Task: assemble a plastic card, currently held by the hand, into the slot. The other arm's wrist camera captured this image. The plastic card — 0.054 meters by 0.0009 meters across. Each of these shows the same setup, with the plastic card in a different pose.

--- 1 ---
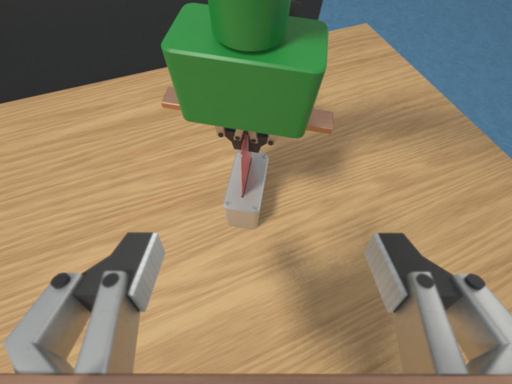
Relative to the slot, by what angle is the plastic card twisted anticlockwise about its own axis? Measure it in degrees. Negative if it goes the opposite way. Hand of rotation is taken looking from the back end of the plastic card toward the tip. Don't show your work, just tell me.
0
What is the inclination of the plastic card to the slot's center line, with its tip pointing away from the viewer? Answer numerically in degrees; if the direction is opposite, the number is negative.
0
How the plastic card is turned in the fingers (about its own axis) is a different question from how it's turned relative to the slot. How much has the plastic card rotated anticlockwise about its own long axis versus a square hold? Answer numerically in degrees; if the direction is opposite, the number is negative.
0
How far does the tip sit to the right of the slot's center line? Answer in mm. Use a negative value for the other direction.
0.0
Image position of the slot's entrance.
[246, 176]
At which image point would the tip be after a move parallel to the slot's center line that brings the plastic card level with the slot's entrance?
[246, 176]
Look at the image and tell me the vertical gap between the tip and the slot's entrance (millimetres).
0.4 mm

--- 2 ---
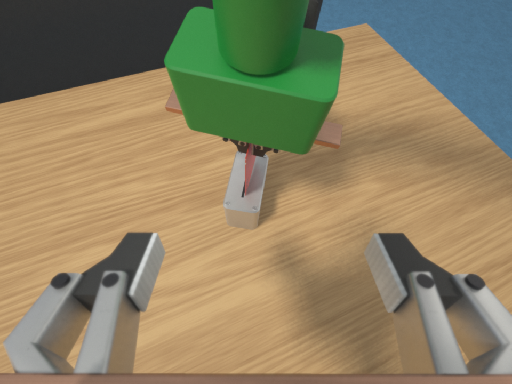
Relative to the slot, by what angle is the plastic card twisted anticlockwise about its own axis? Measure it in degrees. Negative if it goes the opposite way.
-3
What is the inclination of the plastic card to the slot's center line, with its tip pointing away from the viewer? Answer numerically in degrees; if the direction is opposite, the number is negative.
6
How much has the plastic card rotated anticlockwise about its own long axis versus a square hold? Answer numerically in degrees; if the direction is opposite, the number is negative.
0
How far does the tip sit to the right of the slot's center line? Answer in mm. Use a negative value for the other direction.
4.7
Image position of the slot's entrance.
[246, 176]
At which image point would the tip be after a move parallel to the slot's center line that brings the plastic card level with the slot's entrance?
[250, 176]
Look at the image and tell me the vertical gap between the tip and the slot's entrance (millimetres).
3.1 mm

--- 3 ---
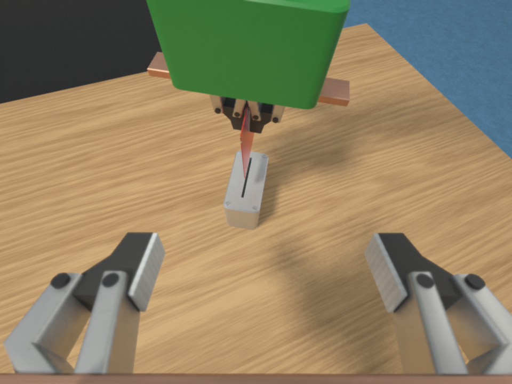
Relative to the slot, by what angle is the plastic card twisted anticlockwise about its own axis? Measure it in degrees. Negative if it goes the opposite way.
0
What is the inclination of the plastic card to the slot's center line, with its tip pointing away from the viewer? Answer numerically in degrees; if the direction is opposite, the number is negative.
10
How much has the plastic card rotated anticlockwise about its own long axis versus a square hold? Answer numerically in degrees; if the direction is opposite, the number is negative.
0
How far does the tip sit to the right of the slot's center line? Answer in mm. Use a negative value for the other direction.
2.4
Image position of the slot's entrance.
[246, 176]
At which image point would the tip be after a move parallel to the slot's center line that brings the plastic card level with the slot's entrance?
[249, 170]
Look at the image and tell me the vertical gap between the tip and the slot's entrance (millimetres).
31.6 mm

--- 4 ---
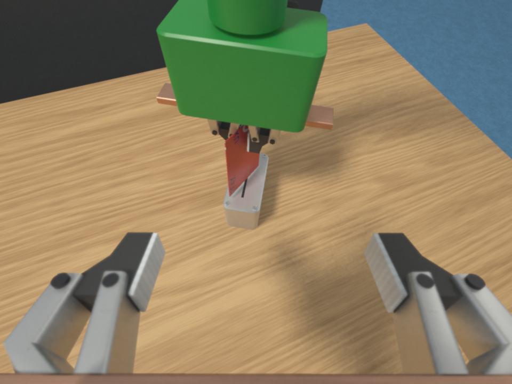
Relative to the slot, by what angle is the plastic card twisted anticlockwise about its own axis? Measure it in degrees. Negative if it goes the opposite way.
-26
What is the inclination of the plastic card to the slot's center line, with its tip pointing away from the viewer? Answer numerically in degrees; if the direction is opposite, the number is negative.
-4
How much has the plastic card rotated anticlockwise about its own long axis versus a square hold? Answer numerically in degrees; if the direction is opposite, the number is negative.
-26
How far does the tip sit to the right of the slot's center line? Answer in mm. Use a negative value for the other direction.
-2.7
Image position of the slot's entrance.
[246, 176]
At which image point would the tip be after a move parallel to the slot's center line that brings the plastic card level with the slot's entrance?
[244, 182]
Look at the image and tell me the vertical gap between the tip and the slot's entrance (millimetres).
5.5 mm

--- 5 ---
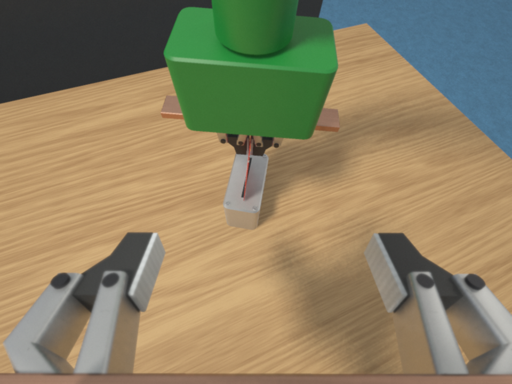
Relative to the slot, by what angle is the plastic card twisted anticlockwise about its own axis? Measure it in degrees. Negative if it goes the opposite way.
6
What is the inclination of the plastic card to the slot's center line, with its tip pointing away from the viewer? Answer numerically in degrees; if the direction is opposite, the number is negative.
1
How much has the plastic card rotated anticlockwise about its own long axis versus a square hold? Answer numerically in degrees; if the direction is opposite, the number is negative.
0
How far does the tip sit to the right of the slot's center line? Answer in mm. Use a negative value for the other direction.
-1.0
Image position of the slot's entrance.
[246, 176]
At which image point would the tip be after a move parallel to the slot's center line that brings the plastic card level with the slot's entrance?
[245, 181]
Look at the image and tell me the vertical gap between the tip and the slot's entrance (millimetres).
3.0 mm

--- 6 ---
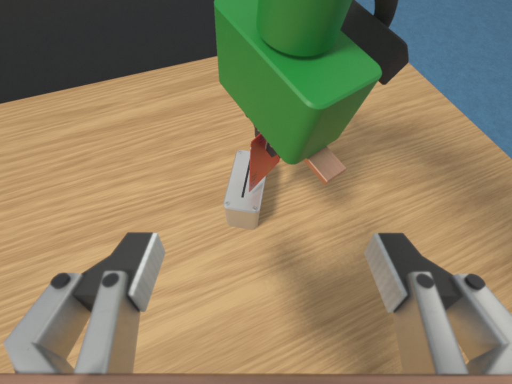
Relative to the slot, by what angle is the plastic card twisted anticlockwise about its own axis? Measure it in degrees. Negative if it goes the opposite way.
-31
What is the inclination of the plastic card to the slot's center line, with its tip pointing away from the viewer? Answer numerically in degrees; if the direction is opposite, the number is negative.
0
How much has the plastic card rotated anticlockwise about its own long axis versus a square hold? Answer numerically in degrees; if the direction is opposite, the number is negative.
14
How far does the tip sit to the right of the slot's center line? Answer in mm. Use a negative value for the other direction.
20.6
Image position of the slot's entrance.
[246, 176]
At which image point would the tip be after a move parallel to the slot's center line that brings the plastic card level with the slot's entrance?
[264, 180]
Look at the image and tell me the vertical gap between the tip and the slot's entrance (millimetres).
8.9 mm

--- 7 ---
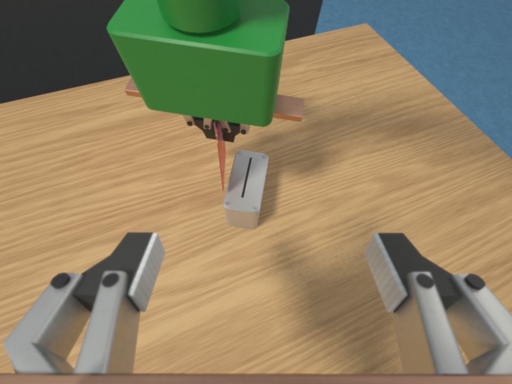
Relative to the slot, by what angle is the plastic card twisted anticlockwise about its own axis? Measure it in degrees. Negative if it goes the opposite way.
11
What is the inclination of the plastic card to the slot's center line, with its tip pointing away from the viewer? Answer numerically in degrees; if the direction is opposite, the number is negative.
-3
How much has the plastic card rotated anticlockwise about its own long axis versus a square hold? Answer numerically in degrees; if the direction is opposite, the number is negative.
11
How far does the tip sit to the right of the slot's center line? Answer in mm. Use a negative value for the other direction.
-25.6
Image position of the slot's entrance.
[246, 176]
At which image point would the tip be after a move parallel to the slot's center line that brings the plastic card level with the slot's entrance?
[225, 175]
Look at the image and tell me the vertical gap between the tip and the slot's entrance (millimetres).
9.5 mm

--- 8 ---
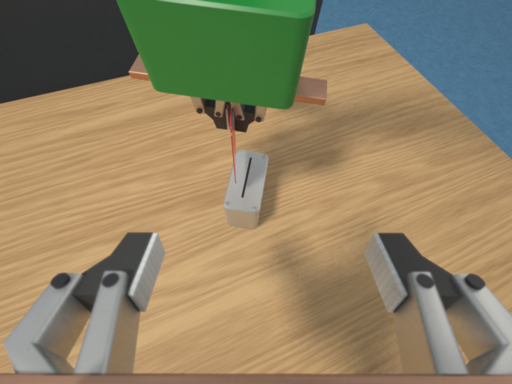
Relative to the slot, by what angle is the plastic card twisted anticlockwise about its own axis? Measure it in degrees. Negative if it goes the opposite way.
12
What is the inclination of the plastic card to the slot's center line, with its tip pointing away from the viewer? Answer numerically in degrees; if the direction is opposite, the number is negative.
1
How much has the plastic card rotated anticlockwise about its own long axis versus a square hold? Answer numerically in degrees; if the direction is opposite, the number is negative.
11
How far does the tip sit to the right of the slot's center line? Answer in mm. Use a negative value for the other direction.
-12.4
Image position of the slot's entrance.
[246, 176]
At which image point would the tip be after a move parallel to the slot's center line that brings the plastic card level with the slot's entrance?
[236, 174]
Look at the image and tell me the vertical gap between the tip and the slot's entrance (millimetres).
27.3 mm
